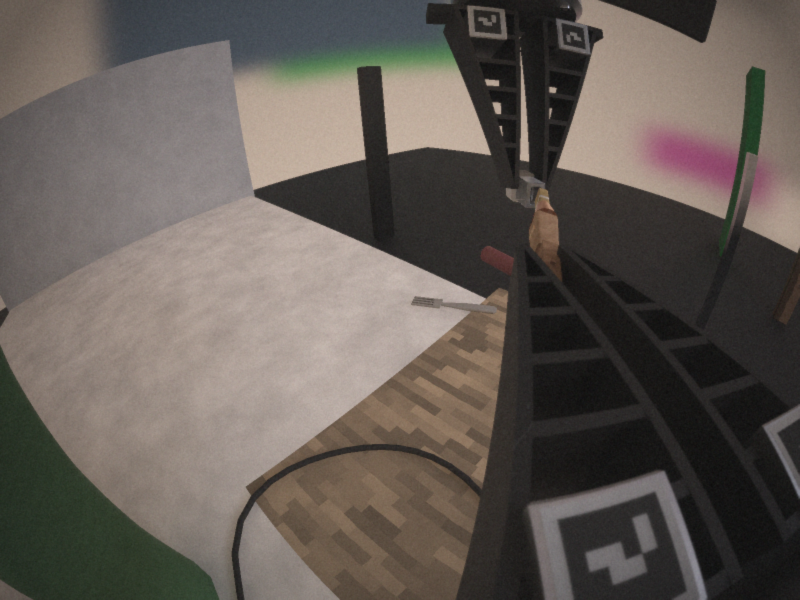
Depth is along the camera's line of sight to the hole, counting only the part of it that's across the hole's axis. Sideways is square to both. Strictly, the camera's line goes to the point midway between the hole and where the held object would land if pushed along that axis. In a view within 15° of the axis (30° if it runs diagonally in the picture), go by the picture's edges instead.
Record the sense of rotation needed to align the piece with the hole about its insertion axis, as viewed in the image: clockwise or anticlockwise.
anticlockwise
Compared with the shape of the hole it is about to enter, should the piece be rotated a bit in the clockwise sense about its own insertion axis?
No
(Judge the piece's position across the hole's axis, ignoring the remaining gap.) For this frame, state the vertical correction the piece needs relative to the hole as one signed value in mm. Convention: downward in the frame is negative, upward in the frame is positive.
-1.3 mm
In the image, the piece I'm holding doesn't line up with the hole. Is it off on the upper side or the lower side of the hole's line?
upper
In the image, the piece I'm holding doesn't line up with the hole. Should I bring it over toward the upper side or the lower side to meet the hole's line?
lower
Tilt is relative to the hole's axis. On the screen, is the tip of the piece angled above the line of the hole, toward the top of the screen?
Yes
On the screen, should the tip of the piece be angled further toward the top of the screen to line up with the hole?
No
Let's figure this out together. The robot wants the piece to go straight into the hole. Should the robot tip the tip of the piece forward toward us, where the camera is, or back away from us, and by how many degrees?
Forward toward us, 14 degrees.
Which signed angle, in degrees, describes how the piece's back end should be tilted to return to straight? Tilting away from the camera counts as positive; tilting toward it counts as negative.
+14°
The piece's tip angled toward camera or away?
away
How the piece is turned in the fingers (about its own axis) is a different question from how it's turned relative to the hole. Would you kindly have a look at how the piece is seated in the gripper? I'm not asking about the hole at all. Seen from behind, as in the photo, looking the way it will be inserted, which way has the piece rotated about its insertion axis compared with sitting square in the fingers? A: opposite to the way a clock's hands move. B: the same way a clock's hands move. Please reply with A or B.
B
